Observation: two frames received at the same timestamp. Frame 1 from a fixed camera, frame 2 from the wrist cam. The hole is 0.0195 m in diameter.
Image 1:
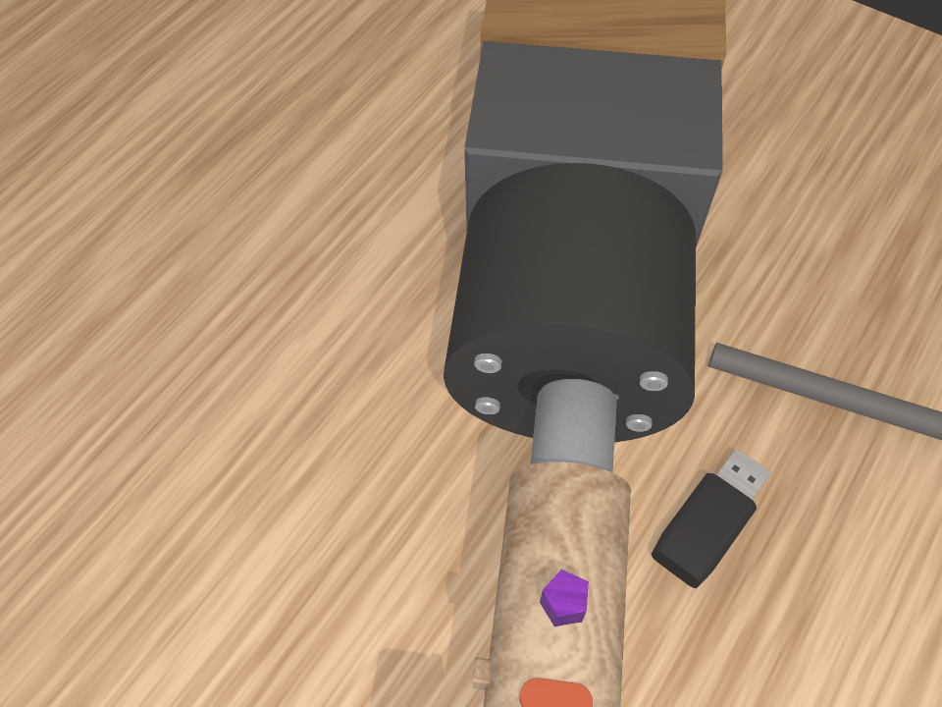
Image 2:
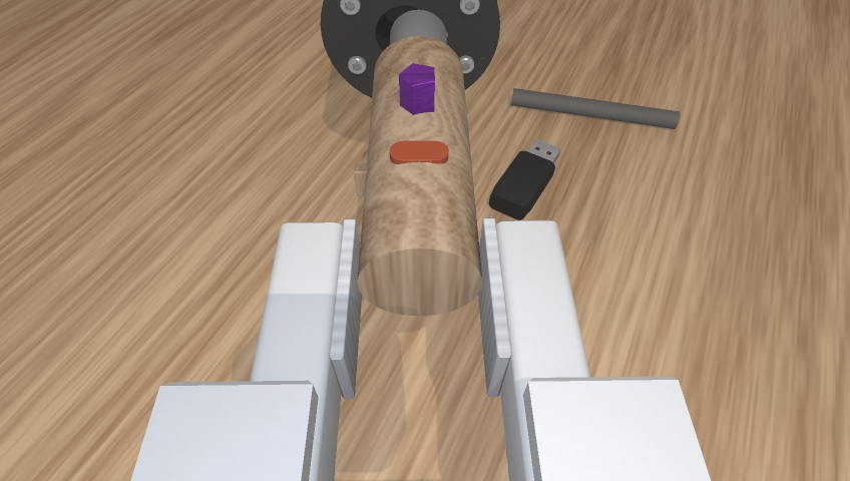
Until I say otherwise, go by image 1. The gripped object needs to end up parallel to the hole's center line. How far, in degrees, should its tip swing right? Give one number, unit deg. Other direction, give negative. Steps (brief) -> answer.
Tip at (577, 396)
50 mm back along its center line: (558, 618)
If it were straight, that would be at (559, 617)
The difference has a component of 0.4 px left
At about 5.03 px/mm, that's 0.4 / 5.03 = 0.1 mm
Its rear end leans asin(0.1 / 50) = 0° that way
=> 0
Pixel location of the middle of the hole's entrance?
(559, 390)
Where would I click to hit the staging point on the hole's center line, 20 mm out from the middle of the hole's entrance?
(552, 471)
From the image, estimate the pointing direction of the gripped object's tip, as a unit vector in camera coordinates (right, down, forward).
[0.13, -0.86, 0.49]
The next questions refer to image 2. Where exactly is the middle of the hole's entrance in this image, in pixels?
(405, 34)
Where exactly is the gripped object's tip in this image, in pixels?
(418, 35)
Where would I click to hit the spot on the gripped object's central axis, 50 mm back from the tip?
(419, 142)
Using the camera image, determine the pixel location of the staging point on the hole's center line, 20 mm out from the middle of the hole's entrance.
(405, 71)
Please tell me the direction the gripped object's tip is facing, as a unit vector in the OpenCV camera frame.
[-0.01, -0.79, 0.61]
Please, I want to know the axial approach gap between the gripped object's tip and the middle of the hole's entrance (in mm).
1.6 mm
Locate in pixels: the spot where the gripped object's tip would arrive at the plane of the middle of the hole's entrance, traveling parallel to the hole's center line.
(418, 32)
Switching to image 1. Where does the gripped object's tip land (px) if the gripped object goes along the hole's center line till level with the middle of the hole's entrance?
(577, 390)
